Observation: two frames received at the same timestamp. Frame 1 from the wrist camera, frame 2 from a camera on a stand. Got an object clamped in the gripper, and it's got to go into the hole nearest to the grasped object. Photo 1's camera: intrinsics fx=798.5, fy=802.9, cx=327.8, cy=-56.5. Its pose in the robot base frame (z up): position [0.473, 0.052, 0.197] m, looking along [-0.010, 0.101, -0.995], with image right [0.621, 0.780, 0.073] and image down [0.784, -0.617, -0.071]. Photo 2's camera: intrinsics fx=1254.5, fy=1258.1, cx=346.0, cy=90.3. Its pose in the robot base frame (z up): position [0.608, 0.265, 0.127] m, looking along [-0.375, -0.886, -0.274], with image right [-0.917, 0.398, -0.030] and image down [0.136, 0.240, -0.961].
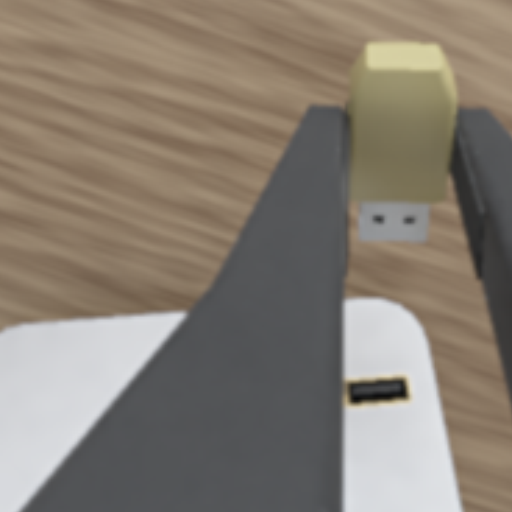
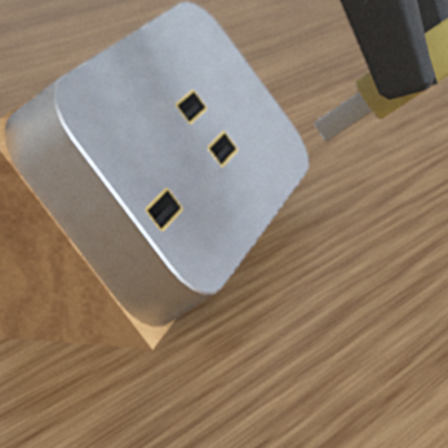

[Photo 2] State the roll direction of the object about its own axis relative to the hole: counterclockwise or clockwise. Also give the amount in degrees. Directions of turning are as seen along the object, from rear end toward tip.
6° clockwise
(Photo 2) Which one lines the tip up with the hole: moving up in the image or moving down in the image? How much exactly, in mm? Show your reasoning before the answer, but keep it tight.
Tip at (328, 126), hole at (164, 209)
Gap along the axis ≈ 41.6 mm
Pushed straight in, it lands at (174, 229)
Its miss has a component of 22.6 px down in the image
Scale that way ≈ 4.76 px/mm
Offset = 22.6 / 4.76 = 4.7 mm
Final answer: 4.7 mm up
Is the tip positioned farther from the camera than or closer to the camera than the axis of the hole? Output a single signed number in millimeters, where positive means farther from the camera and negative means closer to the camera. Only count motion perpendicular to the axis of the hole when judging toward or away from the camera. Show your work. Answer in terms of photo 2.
Photo 2: tip at (328, 126), hole at (164, 209)
Photo 1: tip at (392, 231), hole at (377, 390)
Let g be the gap along the axis, d the offset away from photo 2's camera, and s the offset downward in photo 2
s ≈ 4.7 mm
In photo 2 it looks 35.7 mm out along the axis: 0.87 g + 0.49 d = 35.7
In photo 1 it looks 0.7 mm across the axis (right is positive): -1.0 d - 0.09 s = 0.7
Solving: g = 41.7 mm, d = -1.1 mm
Final answer: -1.1
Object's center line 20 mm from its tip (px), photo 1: (397, 149)
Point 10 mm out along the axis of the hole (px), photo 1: (379, 361)
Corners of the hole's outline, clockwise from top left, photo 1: (345, 381), (406, 375), (411, 400), (348, 406)
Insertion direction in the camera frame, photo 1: [0.00, 0.86, 0.52]
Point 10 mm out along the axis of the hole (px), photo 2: (199, 185)
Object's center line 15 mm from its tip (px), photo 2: (388, 86)
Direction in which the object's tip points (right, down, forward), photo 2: [-0.78, 0.53, 0.33]
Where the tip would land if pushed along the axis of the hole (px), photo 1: (382, 367)
